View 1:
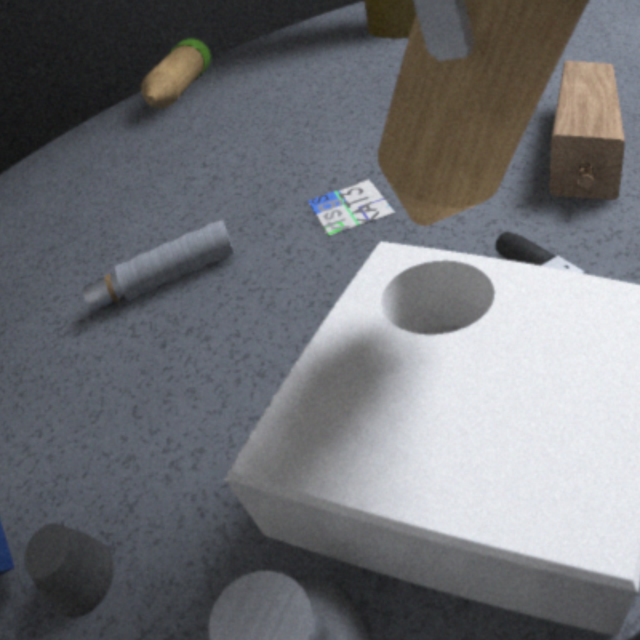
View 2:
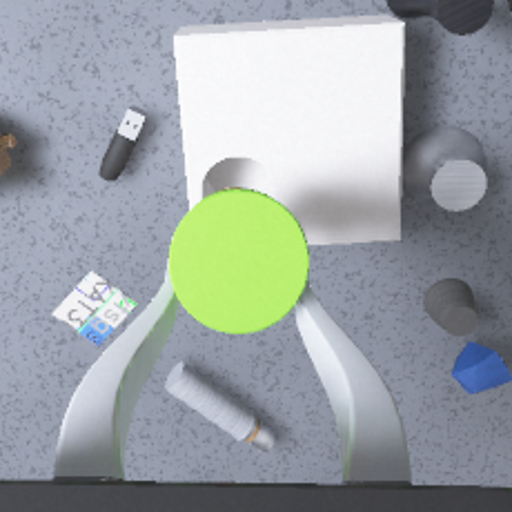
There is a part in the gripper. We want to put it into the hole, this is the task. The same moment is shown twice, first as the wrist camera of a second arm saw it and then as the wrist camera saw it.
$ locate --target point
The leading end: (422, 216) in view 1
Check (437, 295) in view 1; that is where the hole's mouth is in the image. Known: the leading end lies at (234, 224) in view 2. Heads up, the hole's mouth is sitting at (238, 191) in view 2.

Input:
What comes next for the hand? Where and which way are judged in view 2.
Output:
Tilt the part's rear end 22° farther from the camera, pivoting on its leading end. Shift the part 0.9 mm right and 2.2 mm closer to the camera. Then guide it straight in.
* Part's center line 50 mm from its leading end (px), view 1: (488, 35)
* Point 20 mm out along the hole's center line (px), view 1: (430, 232)
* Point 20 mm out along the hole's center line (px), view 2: (237, 214)
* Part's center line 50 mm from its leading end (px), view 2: (237, 243)
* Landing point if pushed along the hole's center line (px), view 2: (235, 196)
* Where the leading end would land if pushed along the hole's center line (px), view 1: (431, 291)

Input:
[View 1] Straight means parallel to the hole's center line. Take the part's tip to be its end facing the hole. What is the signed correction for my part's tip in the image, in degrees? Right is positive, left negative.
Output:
18°

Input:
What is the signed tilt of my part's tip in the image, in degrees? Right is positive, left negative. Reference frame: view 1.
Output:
-18°

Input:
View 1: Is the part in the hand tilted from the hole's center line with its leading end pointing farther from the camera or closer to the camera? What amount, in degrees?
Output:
Farther, 13°

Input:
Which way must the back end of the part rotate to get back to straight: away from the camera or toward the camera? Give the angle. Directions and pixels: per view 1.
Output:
Away from the camera, 13°
